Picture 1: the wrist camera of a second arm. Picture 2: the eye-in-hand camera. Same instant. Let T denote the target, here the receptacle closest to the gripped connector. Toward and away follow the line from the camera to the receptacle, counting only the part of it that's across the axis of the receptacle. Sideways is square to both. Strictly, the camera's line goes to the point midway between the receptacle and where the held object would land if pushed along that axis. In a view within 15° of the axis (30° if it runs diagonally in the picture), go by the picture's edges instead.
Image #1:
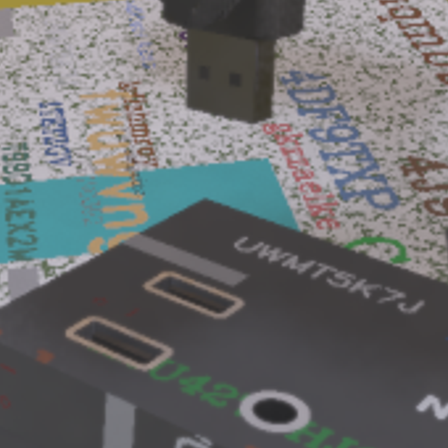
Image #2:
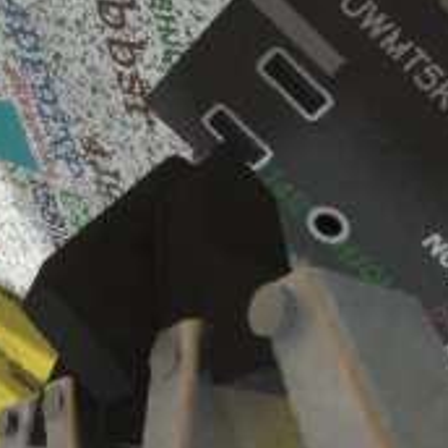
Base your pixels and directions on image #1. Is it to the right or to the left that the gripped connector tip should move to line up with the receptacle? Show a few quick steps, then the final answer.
Leading end at (228, 113), receptacle at (193, 294)
Gap along the axis ≈ 28.4 mm
Pushed straight in, it lands at (210, 294)
Its miss has a component of 16.3 px to the right
Scale that way ≈ 6.77 px/mm
Offset = 16.3 / 6.77 = 2.4 mm
=> left

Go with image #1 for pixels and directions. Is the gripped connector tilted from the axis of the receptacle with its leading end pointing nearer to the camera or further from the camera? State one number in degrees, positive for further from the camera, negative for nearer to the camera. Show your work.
Leading end at (228, 113)
10 mm back along its center line: (231, 42)
If it were straight, that would be at (235, 44)
The difference has a component of 1.7 px further from the camera
At about 2.13 px/mm, that's 1.7 / 2.13 = 0.8 mm
Its rear end leans asin(0.8 / 10) = 5° that way, so its leading end points nearer to the camera
=> -5

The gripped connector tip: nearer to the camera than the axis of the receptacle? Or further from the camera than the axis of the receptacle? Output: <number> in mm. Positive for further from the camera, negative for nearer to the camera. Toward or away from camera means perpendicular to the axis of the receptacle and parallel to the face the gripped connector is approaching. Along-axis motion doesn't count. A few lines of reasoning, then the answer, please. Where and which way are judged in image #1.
Image #1: leading end at (228, 113), receptacle at (193, 294)
Image #2: leading end at (243, 175), receptacle at (294, 84)
Let g be the gap along the axis, d the offset away from image #1's camera, and s the offset to the right in image #1
s ≈ 2.4 mm
In image #1 it looks 25.2 mm out along the axis: 0.88 g + 0.48 d = 25.2
In image #2 it looks 15.0 mm out along the axis: 0.57 g - 0.76 d - 0.31 s = 15.0
Solving: g = 28.3 mm, d = 0.5 mm
=> 0.5

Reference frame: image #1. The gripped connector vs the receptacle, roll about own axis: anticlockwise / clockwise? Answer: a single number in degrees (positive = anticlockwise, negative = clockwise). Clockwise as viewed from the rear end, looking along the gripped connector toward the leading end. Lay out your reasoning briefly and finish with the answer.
Across its leading end, its midline runs from (194, 105) to (263, 122)
Matched to the receptacle, that would run from (192, 106) to (265, 121)
So it's rolled about 5° clockwise
=> -5
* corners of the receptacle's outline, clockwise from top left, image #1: (149, 286), (169, 275), (238, 302), (219, 315)
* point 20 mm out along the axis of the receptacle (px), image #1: (205, 170)
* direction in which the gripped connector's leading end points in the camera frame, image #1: [-0.03, 0.94, 0.34]
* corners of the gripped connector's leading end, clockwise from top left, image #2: (208, 150), (227, 136), (279, 200), (259, 213)
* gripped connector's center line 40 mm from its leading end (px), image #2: (79, 344)
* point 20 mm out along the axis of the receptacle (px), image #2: (250, 143)
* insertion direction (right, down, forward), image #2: [0.47, -0.44, 0.76]
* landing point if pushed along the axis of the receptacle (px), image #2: (308, 85)
